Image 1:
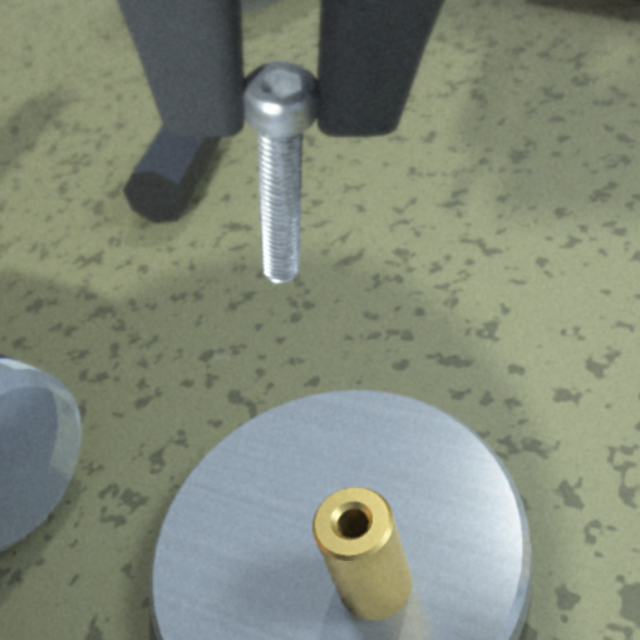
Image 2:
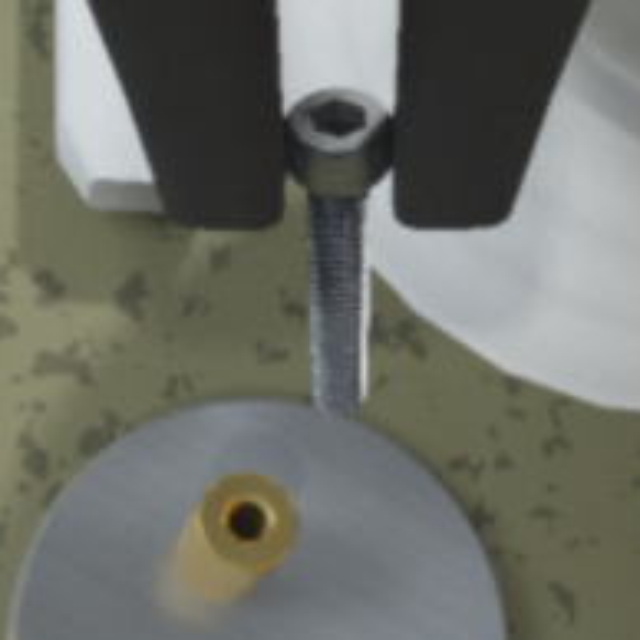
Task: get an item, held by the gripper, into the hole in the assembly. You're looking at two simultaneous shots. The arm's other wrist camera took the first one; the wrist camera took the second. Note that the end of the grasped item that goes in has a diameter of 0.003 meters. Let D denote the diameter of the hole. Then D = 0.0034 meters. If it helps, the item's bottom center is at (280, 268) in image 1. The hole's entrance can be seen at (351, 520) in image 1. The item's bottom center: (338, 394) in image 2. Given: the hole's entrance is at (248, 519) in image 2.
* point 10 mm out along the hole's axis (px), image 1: (330, 463)
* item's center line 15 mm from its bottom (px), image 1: (280, 134)
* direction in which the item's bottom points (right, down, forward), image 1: [0.00, 0.59, 0.81]
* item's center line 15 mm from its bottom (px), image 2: (338, 194)
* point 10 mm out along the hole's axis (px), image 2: (273, 484)
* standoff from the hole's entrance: 0.033 m
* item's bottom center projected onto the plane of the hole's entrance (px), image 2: (233, 541)
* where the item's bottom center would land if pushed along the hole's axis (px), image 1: (361, 502)
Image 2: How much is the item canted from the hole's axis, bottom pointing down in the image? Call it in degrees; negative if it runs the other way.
15
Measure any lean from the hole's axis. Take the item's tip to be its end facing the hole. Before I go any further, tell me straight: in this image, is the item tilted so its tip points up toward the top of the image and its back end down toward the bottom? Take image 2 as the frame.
No
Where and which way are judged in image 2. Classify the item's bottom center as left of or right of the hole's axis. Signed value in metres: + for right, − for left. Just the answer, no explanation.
-0.001
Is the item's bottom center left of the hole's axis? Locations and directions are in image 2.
yes
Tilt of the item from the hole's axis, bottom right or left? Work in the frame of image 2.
right
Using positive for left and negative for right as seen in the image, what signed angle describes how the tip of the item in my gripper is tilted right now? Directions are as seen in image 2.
-14°
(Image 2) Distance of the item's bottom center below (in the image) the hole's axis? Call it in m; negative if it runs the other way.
0.002
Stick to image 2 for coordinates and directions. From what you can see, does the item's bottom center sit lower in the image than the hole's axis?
yes
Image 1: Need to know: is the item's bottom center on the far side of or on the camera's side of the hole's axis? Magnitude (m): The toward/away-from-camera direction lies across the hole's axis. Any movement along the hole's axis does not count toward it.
far side, 0.002 m
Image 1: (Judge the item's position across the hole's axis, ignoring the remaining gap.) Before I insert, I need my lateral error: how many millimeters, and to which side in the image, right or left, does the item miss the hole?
2 mm, right
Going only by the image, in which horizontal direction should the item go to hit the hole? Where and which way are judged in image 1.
Leftward
